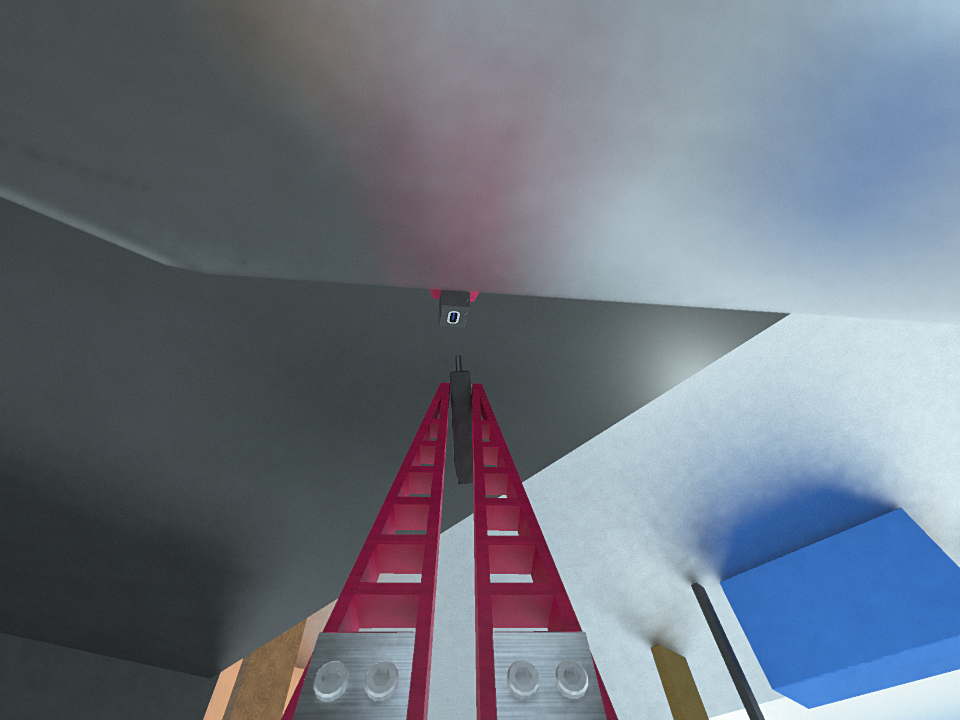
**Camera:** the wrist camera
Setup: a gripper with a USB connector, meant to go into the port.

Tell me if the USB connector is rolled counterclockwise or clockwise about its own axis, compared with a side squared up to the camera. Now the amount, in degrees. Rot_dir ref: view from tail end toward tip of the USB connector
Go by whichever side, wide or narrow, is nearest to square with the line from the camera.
clockwise, 2°
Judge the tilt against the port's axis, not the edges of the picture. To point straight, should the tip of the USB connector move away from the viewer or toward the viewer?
away
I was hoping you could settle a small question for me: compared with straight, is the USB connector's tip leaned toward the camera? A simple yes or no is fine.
Yes
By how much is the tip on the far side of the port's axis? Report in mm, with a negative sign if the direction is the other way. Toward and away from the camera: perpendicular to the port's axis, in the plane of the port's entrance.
-9.3
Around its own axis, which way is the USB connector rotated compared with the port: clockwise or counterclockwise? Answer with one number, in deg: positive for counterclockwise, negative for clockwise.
7
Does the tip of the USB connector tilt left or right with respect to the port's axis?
left
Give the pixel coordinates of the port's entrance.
[453, 317]
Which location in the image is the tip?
[458, 358]
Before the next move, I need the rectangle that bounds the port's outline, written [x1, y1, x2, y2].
[449, 312, 457, 322]
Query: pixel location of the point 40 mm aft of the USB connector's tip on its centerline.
[465, 460]
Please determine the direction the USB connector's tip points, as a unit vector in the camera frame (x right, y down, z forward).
[-0.07, -0.97, 0.24]
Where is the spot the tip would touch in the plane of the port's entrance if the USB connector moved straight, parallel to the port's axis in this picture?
[458, 306]
